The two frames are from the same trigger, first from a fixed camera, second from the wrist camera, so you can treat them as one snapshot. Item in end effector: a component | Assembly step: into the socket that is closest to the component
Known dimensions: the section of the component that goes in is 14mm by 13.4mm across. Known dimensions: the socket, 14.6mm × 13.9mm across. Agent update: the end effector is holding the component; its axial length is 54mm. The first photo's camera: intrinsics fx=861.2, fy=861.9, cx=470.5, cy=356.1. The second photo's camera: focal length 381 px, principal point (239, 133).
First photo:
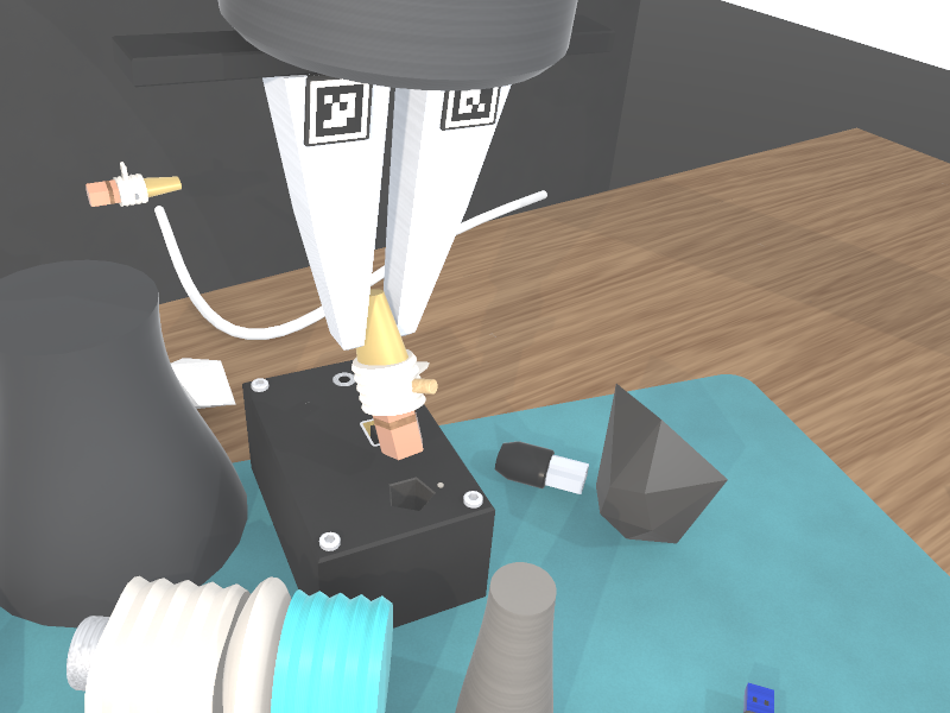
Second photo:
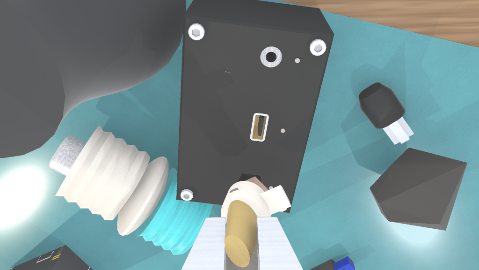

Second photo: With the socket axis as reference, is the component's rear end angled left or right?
left
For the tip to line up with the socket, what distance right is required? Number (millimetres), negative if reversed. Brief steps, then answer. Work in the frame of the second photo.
Tip at (252, 190), socket at (249, 185)
Gap along the axis ≈ 13.1 mm
Pushed straight in, it lands at (252, 173)
Its miss has a component of 3.1 px right
Scale that way ≈ 2.04 px/mm
Offset = 3.1 / 2.04 = 1.5 mm
=> -1.5
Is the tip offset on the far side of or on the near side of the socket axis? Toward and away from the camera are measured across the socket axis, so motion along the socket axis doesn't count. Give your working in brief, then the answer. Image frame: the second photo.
The second photo: tip at (252, 190), socket at (249, 185)
The first photo: tip at (404, 449), socket at (410, 494)
Let g be the gap along the axis, d the offset away from the second photo's camera, and s the offset to the right in the second photo
s ≈ 1.5 mm
In the second photo it looks 2.6 mm out along the axis: 0.63 g + 0.78 d = 2.6
In the first photo it looks 14.3 mm out along the axis: 0.72 g - 0.6 d + 0.35 s = 14.3
Solving: g = 13.1 mm, d = -7.2 mm
=> near side
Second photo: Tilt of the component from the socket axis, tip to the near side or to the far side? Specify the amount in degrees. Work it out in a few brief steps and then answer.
If it were straight, the component would be seen about 40° from end-on
It's seen about 22° from end-on
Its rear end leans 40 - 22 = 18° to the near side, so its tip points to the far side
=> 18 degrees to the far side
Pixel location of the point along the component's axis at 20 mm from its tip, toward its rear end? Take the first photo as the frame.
(391, 393)
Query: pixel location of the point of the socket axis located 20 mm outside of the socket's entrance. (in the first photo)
(412, 447)
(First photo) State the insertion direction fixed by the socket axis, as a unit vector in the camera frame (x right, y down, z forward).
[-0.06, 0.82, 0.57]
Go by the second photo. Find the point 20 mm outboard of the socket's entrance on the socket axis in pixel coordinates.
(248, 213)
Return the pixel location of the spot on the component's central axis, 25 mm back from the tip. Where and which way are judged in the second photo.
(246, 213)
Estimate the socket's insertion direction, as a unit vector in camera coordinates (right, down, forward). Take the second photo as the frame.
[0.04, -0.52, 0.85]
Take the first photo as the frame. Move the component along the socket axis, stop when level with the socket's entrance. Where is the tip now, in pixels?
(404, 479)
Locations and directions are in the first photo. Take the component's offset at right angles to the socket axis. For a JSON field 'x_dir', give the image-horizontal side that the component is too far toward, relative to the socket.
left
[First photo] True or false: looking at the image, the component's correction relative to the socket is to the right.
True
